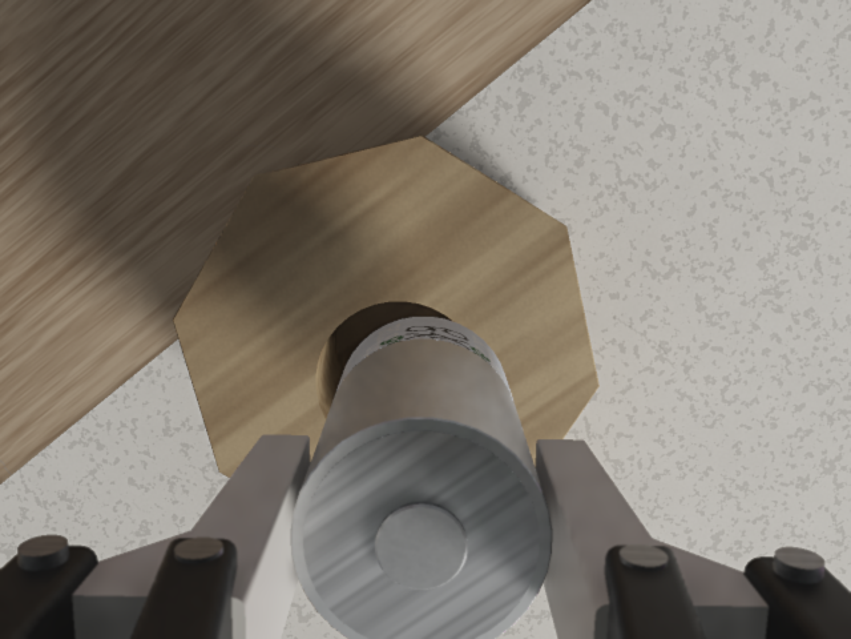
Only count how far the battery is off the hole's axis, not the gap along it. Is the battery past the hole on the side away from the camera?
No

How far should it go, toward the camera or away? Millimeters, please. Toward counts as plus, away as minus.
-2.1 mm

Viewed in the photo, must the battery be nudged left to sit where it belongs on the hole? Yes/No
Yes

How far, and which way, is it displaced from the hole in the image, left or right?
5.3 mm right
